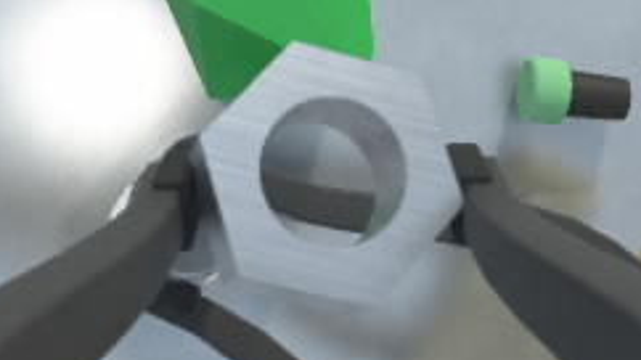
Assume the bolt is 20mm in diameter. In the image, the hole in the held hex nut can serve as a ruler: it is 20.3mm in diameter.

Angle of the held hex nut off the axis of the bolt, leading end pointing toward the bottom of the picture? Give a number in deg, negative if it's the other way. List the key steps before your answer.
Leading end at (308, 190)
10 mm back along its center line: (323, 179)
If it were straight, that would be at (320, 183)
The difference has a component of 4.8 px toward the top of the picture
At about 7.29 px/mm, that's 4.8 / 7.29 = 0.7 mm
Its tail end leans asin(0.7 / 10) = 4° that way, so its leading end points toward the bottom of the picture
Answer: 4
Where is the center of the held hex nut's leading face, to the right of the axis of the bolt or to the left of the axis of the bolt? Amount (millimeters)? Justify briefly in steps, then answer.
Leading end at (308, 190), bolt at (190, 211)
Gap along the axis ≈ 11.3 mm
Pushed straight on, it lands at (297, 197)
Its miss has a component of 106.2 px to the right
Scale that way ≈ 6.47 px/mm
Offset = 106.2 / 6.47 = 16.4 mm
Answer: right, 16.4 mm
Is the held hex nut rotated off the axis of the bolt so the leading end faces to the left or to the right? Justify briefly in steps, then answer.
Leading end at (308, 190)
10 mm back along its center line: (323, 179)
If it were straight, that would be at (320, 183)
The difference has a component of 2.9 px to the right
At about 7.11 px/mm, that's 2.9 / 7.11 = 0.4 mm
Its tail end leans asin(0.4 / 10) = 2° that way, so its leading end points to the left
Answer: left
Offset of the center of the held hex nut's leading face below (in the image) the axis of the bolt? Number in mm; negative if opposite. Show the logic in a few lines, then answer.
Leading end at (308, 190), bolt at (190, 211)
Gap along the axis ≈ 11.3 mm
Pushed straight on, it lands at (297, 197)
Its miss has a component of 16.5 px toward the top of the picture
Scale that way ≈ 6.59 px/mm
Offset = 16.5 / 6.59 = 2.5 mm
Answer: -2.5
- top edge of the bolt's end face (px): (192, 152)
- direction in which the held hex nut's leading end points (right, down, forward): [-0.23, 0.34, 0.91]
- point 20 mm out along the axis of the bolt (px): (199, 201)
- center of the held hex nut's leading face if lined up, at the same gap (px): (195, 206)
